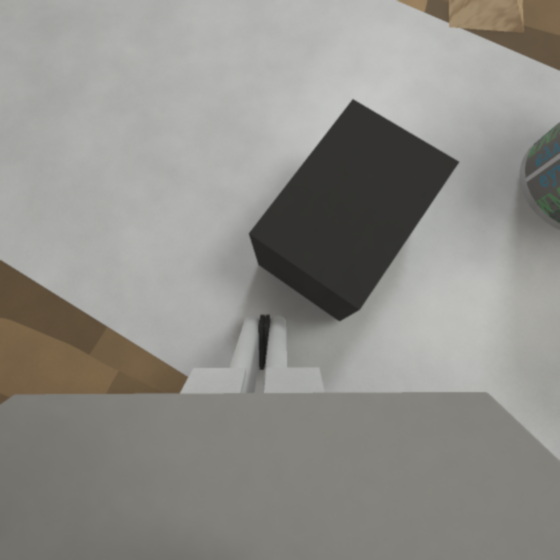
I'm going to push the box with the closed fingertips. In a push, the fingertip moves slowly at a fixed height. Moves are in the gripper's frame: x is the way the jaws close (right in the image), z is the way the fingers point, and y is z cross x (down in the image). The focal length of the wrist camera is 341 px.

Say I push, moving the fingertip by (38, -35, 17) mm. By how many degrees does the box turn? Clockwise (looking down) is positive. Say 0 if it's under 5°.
-15
